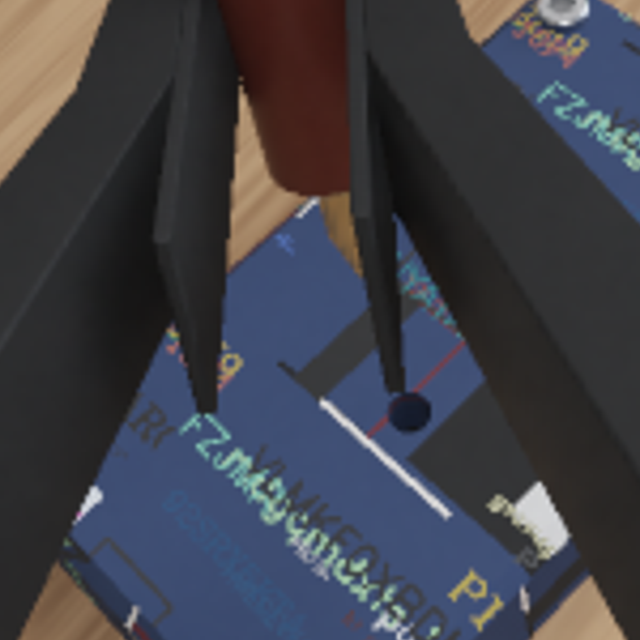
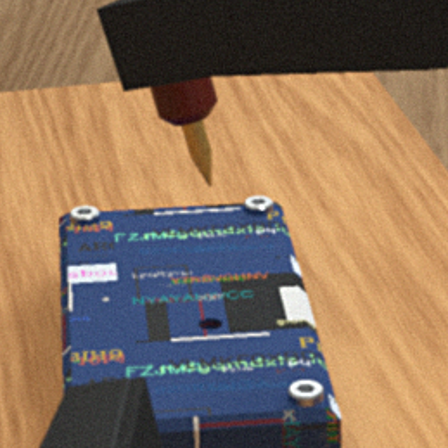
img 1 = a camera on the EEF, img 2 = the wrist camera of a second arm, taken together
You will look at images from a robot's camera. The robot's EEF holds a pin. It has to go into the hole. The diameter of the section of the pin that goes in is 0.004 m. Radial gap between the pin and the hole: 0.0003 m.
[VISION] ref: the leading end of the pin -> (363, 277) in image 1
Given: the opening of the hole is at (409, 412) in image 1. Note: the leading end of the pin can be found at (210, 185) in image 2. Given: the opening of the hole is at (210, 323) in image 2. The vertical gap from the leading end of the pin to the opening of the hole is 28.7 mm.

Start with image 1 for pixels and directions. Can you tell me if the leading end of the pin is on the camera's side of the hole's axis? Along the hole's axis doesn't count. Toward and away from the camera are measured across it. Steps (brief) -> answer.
Image 1: tip at (363, 277), hole at (409, 412)
Image 2: tip at (210, 185), hole at (210, 323)
Let g be the gap along the axis, d the offset away from image 1's camera, and s the offset to the right in image 1
s ≈ -0.9 mm
In image 1 it looks 12.2 mm out along the axis: 0.47 g + 0.88 d = 12.2
In image 2 it looks 24.6 mm out along the axis: 0.88 g + 0.22 d + 0.42 s = 24.6
Solving: g = 28.8 mm, d = -1.5 mm
Final answer: Yes
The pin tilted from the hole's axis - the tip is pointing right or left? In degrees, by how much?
0°
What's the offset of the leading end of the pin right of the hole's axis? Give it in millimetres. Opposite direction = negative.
-0.9
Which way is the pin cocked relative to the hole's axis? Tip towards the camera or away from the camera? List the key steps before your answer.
If it were straight, the pin would be seen about 32° from end-on
It's seen about 48° from end-on
Its tail end leans 48 - 32 = 16° away from the camera, so its tip points towards the camera
Final answer: Towards
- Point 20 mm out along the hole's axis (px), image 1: (382, 311)
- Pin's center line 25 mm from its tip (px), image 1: (302, 58)
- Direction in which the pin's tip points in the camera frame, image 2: [0.26, 0.89, 0.37]
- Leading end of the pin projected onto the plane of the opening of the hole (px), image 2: (214, 327)
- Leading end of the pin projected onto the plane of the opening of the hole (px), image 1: (403, 426)
